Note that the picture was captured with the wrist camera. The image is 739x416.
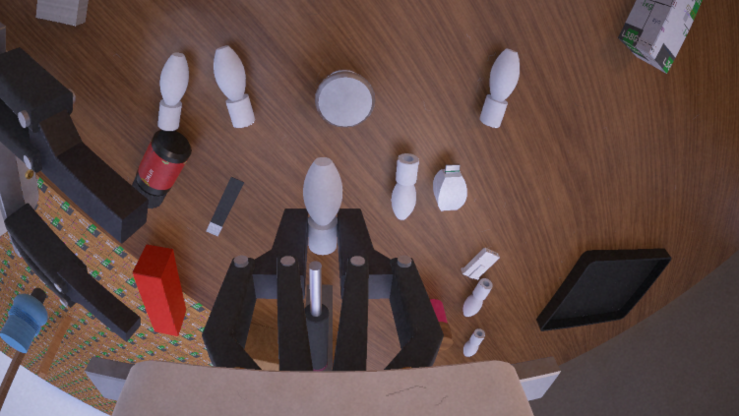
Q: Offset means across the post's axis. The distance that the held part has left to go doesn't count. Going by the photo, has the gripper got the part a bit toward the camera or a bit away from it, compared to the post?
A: A bit away from the camera, 1.2 mm.

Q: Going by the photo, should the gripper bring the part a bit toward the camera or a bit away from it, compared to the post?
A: A bit toward the camera, 1.2 mm.

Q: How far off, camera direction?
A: 1.2 mm too far from the camera.

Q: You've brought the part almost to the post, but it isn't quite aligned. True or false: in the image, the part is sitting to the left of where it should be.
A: False

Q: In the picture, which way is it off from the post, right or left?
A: right
